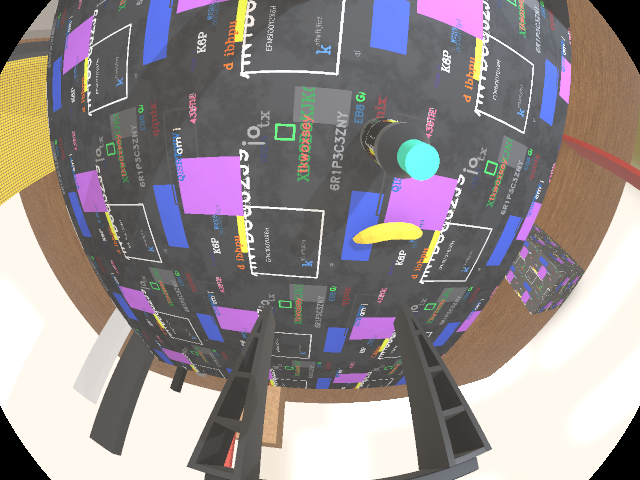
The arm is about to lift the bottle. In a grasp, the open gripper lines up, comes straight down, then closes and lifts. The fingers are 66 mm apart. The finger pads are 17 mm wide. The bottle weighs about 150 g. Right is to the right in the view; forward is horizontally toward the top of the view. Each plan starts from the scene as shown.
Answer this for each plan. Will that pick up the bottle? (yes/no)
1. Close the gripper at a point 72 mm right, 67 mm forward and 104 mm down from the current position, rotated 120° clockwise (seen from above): yes
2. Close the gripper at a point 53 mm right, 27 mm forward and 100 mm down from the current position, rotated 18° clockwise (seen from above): no
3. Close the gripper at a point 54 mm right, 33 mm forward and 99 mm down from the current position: no
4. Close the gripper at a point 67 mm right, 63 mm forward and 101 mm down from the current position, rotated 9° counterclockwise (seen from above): yes
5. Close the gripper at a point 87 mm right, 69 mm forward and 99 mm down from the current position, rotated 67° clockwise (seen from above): no
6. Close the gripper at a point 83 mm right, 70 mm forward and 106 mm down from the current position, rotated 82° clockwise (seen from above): no
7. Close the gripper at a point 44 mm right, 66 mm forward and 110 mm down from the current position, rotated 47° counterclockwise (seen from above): no
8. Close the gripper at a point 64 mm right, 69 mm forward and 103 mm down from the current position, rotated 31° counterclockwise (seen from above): yes
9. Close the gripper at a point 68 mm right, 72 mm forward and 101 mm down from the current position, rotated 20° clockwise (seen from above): yes
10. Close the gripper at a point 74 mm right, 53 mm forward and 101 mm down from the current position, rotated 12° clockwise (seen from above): yes
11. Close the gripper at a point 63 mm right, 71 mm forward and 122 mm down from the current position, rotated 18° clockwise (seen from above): yes
